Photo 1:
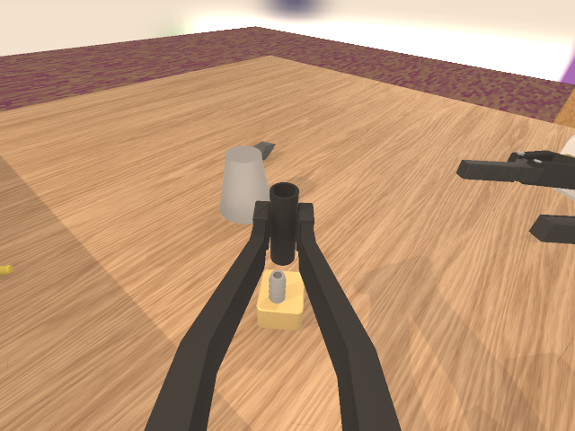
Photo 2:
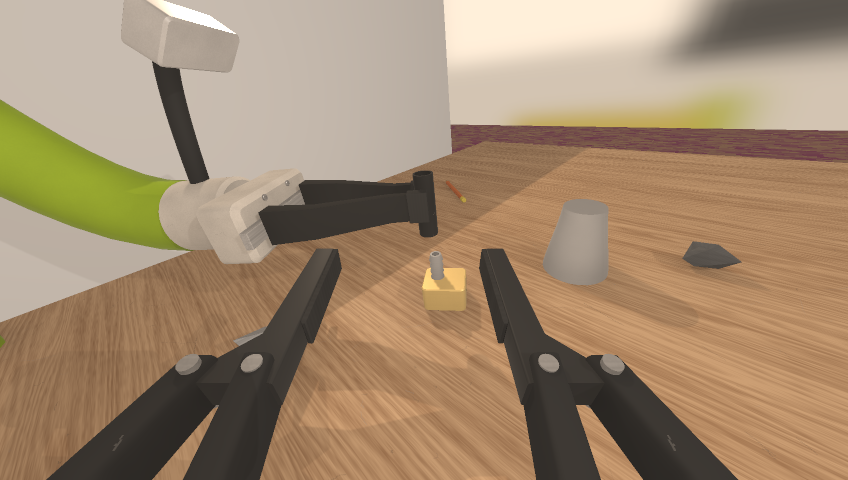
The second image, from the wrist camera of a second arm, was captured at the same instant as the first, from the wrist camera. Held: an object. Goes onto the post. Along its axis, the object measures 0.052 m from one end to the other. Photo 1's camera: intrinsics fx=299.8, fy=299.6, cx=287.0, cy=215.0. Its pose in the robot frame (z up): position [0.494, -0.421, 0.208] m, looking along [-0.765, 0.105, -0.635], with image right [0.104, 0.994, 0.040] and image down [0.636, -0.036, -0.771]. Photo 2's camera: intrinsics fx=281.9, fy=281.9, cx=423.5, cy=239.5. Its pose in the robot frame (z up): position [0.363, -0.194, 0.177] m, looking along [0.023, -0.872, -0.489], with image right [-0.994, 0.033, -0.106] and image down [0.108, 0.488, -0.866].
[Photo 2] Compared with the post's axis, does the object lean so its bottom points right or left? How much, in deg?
0°
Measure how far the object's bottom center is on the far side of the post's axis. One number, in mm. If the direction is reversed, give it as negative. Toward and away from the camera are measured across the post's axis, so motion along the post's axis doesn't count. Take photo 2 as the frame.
-2.5
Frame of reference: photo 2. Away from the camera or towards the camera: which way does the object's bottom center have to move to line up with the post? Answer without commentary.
away
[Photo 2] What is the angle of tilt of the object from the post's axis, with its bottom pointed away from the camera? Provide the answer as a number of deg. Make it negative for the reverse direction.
-1
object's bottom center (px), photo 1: (282, 256)
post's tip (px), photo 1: (277, 275)
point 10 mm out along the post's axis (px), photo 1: (277, 265)
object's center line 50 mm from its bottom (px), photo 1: (284, 192)
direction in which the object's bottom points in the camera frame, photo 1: [-0.03, 0.77, 0.63]
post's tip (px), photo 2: (435, 253)
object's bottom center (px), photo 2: (428, 233)
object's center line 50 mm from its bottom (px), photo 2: (422, 175)
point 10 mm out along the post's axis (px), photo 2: (434, 244)
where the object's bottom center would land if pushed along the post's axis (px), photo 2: (431, 255)
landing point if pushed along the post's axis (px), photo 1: (281, 279)
